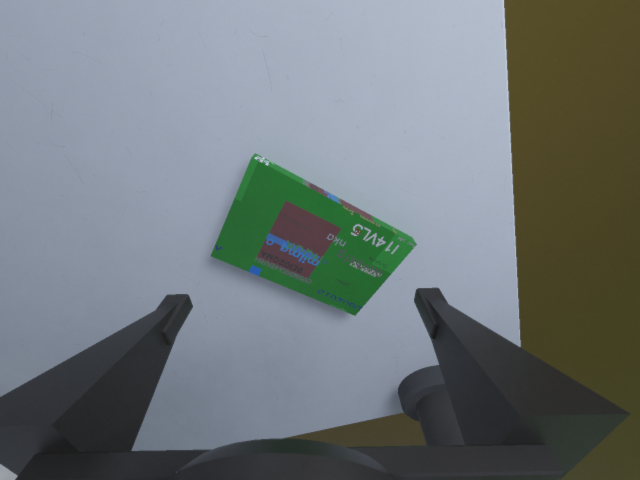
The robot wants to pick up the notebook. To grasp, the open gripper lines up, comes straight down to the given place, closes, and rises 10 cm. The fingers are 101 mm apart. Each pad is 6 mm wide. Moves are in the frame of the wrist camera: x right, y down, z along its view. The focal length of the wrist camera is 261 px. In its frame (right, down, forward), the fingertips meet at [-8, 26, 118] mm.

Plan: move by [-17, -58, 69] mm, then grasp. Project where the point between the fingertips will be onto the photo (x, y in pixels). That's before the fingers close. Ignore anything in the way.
[284, 195]

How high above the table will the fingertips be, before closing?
7 mm

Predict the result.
It slips out as the fingers close.
